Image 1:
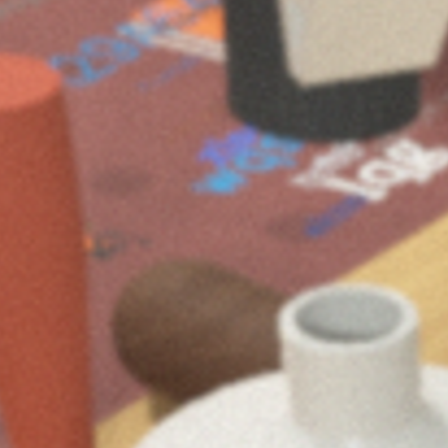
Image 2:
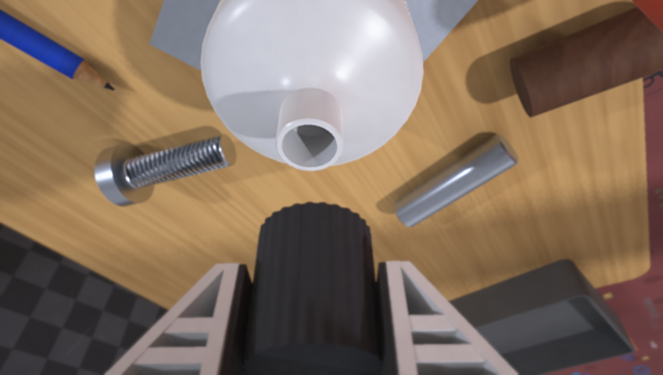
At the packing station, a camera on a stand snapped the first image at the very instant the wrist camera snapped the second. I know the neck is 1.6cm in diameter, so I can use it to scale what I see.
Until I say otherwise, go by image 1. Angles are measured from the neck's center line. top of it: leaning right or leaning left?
right
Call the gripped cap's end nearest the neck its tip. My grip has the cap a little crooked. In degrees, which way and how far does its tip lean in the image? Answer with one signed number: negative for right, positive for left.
2°
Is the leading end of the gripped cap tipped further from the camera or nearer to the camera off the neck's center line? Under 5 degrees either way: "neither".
neither
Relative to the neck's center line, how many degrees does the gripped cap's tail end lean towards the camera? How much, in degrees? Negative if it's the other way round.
-1
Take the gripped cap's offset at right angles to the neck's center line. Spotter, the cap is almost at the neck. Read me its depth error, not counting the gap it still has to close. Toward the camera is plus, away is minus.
-2 mm
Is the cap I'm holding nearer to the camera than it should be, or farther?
It's farther than it should be.
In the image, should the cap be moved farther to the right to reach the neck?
Yes
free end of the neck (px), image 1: [349, 316]
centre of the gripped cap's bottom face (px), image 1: [325, 105]
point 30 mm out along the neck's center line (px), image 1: [332, 86]
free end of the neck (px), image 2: [309, 147]
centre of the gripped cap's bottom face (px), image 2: [315, 237]
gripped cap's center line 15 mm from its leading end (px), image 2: [314, 312]
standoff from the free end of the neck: 0.027 m
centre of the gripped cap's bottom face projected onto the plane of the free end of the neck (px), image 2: [318, 145]
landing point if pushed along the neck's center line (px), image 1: [341, 309]
